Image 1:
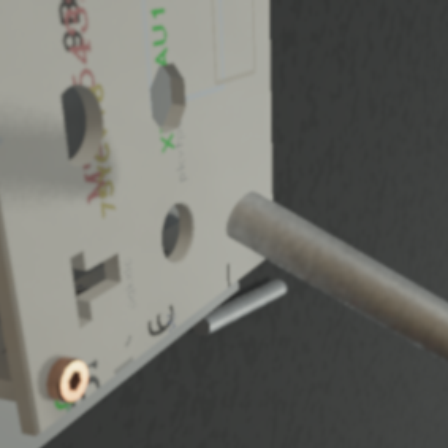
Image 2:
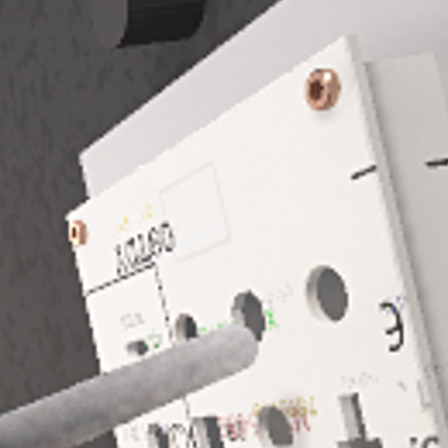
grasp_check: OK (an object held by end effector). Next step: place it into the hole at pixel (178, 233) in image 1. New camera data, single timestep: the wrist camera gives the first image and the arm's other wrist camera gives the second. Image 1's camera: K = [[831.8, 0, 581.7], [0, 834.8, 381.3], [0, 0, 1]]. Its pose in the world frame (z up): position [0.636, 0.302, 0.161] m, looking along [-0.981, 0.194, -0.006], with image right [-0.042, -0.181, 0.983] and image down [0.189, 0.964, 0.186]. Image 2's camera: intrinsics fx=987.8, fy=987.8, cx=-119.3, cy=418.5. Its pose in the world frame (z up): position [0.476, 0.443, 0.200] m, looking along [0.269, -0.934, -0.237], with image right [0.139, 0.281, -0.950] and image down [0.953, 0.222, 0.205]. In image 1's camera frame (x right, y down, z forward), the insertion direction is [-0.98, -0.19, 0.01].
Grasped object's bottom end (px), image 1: [242, 214]
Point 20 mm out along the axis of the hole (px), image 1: [305, 257]
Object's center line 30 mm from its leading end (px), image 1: [422, 318]
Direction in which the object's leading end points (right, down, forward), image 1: [-0.87, -0.50, -0.03]
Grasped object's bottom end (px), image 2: [236, 346]
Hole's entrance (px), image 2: [325, 296]
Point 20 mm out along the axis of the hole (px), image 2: [212, 319]
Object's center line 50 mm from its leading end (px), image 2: [4, 445]
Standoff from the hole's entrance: 12.5 mm
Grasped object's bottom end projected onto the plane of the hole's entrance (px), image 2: [303, 332]
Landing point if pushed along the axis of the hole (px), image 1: [158, 198]
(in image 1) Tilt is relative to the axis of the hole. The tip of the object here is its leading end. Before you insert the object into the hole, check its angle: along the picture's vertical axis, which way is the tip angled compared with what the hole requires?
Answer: Up
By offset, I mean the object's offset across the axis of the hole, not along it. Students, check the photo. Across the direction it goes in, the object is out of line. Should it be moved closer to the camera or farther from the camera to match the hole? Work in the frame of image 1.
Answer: Farther
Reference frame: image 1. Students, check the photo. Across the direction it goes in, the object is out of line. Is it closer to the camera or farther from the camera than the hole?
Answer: Closer
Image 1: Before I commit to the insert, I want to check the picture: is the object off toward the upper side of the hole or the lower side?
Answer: It's off toward the upper side in the picture.
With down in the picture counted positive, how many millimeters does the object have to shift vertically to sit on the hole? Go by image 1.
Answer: 4.5 mm
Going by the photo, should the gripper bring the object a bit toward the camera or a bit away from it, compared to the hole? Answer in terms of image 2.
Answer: A bit toward the camera, 6.6 mm.
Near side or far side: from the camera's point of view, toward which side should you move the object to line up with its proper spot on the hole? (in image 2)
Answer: Near side
